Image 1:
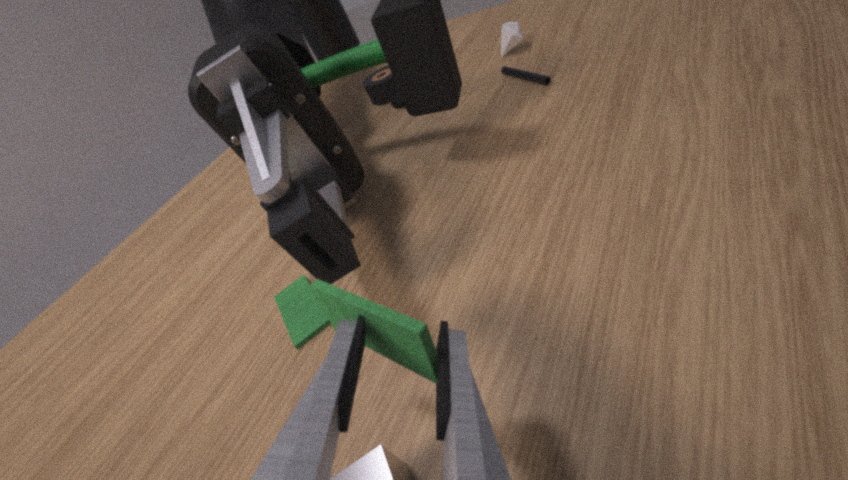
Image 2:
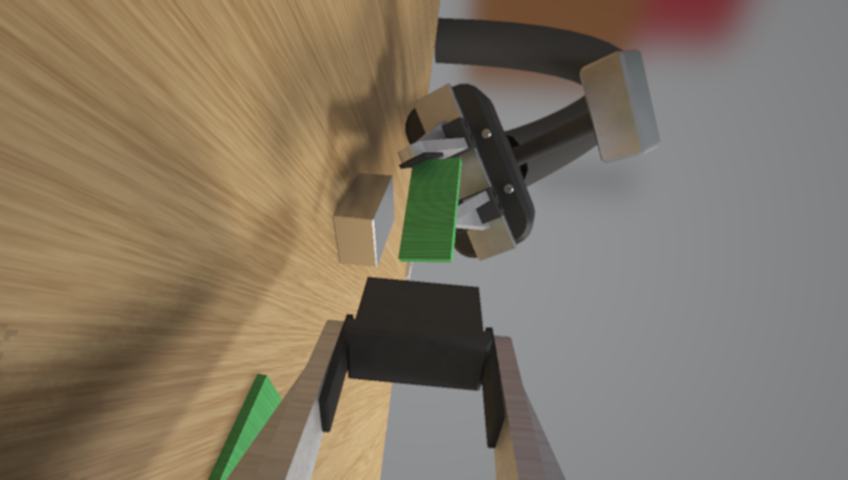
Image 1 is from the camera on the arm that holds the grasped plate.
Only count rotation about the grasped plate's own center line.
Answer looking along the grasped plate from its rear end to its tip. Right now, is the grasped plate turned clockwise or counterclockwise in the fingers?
counterclockwise
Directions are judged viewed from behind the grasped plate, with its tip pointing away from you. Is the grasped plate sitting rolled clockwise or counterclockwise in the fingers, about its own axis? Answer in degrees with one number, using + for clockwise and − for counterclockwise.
-32
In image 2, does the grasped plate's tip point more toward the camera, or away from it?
toward
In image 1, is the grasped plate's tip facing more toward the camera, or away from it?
away
